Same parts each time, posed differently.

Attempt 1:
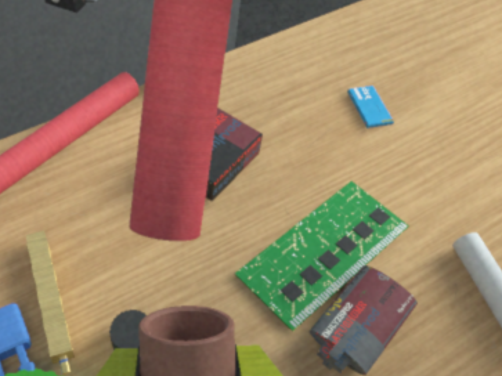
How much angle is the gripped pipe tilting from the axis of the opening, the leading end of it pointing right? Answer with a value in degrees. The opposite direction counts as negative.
-9
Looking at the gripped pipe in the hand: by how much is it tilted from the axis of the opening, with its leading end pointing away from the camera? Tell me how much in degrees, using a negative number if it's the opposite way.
2
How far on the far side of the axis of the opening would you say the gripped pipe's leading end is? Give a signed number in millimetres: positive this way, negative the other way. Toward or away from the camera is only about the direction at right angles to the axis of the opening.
1.5
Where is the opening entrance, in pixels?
(186, 322)
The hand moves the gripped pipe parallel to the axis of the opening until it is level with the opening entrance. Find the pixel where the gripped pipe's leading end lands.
(167, 321)

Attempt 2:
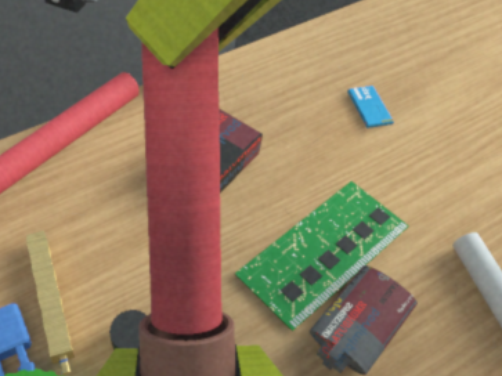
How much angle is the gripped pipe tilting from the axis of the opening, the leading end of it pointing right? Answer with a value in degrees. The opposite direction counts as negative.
0
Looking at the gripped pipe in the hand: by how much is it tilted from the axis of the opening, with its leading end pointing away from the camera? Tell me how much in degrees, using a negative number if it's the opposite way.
0
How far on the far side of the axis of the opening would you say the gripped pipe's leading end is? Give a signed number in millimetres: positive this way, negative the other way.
0.0
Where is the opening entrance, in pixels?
(186, 322)
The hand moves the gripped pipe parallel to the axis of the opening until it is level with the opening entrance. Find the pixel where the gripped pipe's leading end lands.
(186, 322)

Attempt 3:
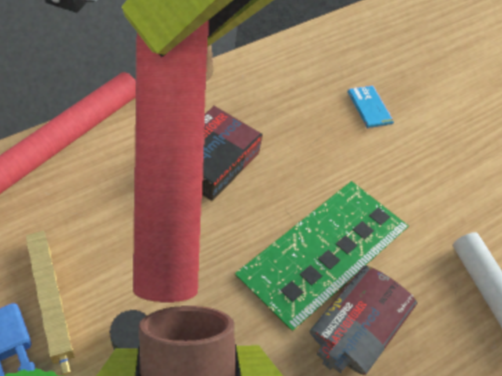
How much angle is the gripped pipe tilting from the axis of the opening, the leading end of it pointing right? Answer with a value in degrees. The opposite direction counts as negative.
-3
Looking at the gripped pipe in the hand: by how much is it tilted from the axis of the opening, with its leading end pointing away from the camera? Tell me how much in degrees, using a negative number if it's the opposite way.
1
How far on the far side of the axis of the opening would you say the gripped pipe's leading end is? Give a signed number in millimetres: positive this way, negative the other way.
12.0
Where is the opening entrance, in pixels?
(186, 322)
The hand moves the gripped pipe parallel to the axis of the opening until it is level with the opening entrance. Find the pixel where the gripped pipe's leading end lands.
(165, 305)

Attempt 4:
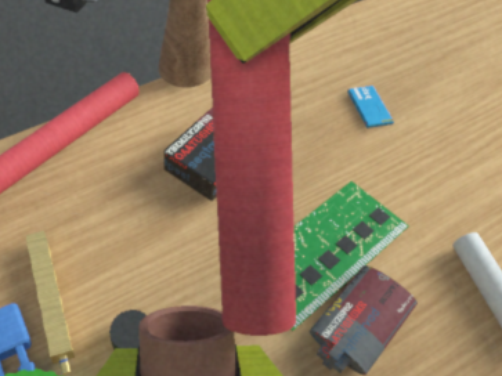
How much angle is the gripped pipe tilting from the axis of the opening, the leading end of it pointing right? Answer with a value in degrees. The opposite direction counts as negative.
2
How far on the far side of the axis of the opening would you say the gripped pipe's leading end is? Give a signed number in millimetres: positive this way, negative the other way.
-3.8
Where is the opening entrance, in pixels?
(186, 322)
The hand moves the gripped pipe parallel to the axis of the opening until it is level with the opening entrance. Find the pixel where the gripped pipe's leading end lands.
(258, 329)

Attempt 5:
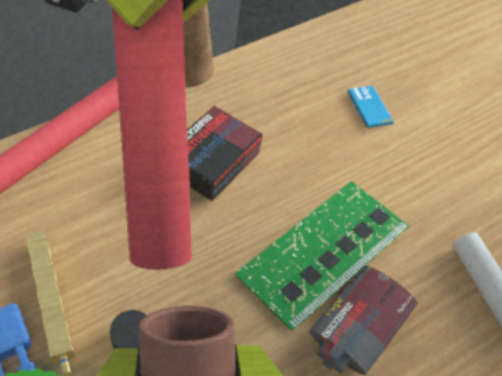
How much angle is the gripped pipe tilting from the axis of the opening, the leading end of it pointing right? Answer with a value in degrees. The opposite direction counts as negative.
1
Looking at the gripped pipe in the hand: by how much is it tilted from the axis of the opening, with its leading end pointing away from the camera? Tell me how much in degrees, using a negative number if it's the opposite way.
5
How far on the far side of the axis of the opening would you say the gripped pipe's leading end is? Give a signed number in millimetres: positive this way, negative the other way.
20.7
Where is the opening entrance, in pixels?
(186, 322)
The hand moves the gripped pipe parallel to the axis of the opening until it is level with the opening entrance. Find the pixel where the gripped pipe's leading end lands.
(162, 294)

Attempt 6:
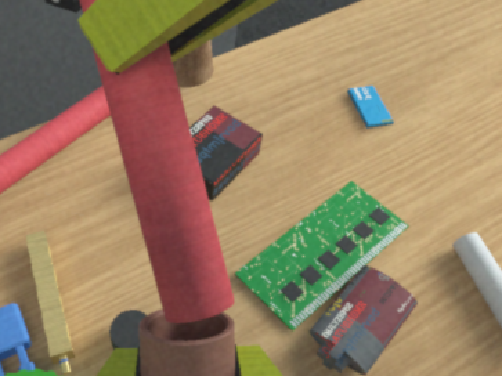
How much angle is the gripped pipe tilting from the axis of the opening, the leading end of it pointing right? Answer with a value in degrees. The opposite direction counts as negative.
13
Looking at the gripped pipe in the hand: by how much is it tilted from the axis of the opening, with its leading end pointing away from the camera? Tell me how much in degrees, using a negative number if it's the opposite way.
-7
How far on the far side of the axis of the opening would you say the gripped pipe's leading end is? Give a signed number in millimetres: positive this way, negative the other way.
-1.8
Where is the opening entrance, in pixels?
(186, 322)
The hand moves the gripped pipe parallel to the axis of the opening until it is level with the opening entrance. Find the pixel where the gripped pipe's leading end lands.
(200, 325)

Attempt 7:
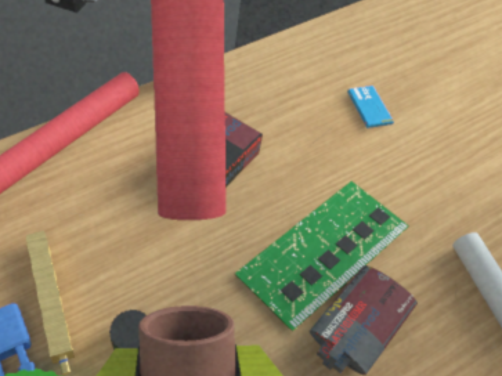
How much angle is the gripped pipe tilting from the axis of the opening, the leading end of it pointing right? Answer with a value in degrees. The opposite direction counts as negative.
0
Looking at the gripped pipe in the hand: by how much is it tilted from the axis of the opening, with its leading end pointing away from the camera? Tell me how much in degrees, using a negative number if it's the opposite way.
0
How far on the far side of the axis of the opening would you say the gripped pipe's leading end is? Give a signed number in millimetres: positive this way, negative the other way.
9.5
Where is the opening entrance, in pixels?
(186, 322)
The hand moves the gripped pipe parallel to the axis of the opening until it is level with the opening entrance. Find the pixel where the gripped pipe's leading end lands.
(194, 308)
